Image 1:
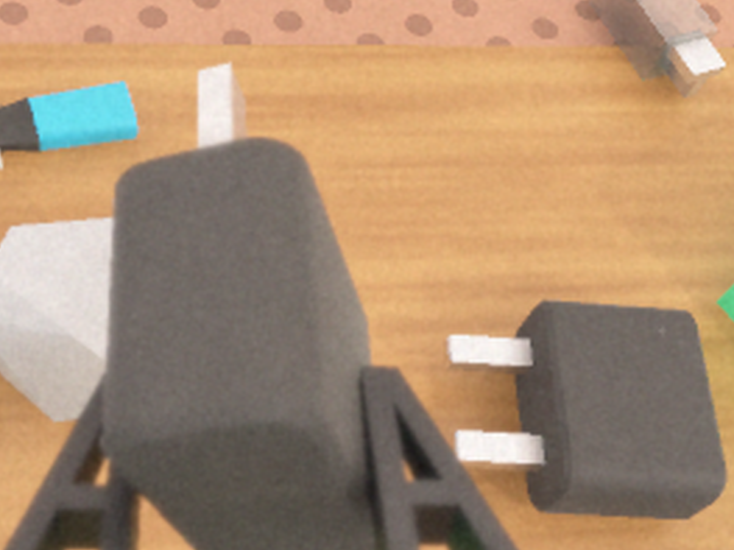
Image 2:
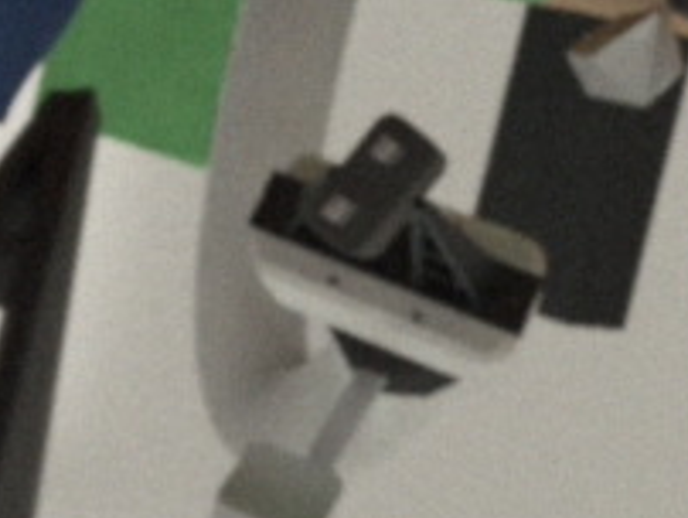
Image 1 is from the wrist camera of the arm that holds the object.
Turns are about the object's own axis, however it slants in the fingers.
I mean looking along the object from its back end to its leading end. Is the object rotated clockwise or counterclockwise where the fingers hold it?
Counterclockwise
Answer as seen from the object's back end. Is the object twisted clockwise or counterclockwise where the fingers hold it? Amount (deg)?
Counterclockwise, 17.7°
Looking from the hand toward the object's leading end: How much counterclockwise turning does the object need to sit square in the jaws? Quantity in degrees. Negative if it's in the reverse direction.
-17.7
